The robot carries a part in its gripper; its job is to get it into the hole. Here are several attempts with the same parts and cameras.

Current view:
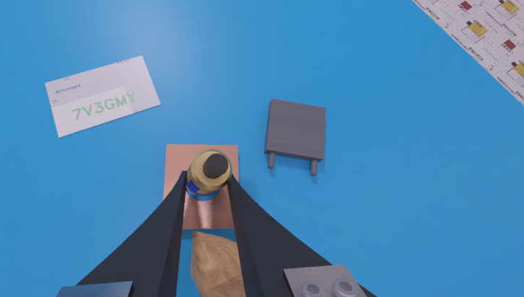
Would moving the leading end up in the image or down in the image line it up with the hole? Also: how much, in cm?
0.12 cm down
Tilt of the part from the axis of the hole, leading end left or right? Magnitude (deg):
10.8 deg left
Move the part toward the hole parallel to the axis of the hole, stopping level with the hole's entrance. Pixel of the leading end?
[200, 180]
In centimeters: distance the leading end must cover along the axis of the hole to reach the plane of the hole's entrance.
Unclear when looking along the axis: about 0.00 to 1.50 cm. A look from the side would settle it.

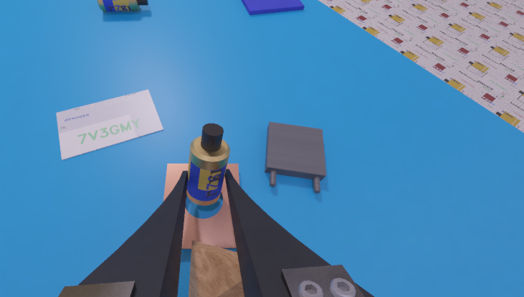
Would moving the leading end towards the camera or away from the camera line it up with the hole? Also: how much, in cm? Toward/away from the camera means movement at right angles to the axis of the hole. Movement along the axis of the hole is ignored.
0.26 cm towards
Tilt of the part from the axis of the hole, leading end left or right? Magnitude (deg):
8.2 deg left
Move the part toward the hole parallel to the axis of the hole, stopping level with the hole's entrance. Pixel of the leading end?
[203, 196]
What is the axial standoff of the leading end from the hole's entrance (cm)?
0.56
